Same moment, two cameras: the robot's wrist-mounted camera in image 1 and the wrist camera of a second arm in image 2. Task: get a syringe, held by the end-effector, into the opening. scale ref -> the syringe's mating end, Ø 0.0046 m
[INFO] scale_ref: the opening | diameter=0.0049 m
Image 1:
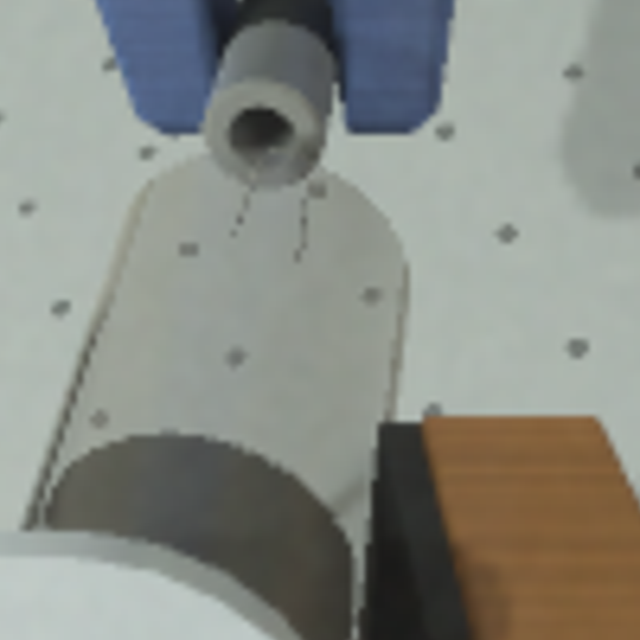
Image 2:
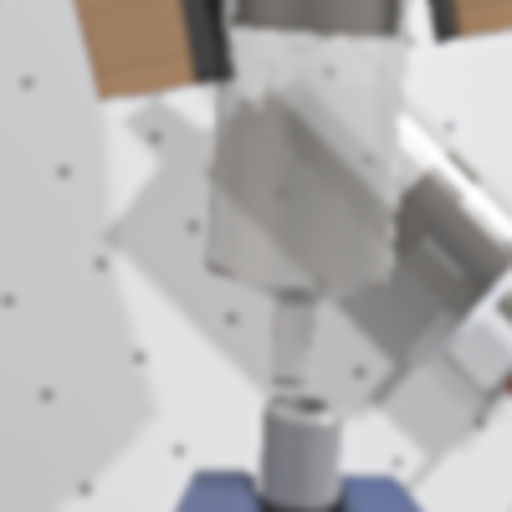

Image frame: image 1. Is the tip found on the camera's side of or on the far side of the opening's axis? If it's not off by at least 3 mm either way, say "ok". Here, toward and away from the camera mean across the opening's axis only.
ok

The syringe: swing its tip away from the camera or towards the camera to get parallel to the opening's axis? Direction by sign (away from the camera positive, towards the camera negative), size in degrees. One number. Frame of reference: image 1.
5

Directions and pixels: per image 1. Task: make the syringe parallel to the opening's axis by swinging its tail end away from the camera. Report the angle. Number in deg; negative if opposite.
-5

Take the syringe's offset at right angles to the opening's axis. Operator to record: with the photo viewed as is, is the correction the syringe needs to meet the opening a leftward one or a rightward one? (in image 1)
Leftward

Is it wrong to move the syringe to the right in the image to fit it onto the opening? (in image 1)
Yes
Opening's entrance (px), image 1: x=262, y=137
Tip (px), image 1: x=285, y=167
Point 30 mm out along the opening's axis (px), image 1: x=194, y=396
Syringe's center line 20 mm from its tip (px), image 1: x=241, y=359
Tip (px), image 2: x=288, y=382
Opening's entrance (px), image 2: x=304, y=405
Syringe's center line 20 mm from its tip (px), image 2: x=303, y=190
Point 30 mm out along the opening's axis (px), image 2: x=323, y=115
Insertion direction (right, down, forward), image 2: [-0.05, 0.97, 0.23]
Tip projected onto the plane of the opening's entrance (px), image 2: x=287, y=400
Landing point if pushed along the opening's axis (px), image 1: x=288, y=153
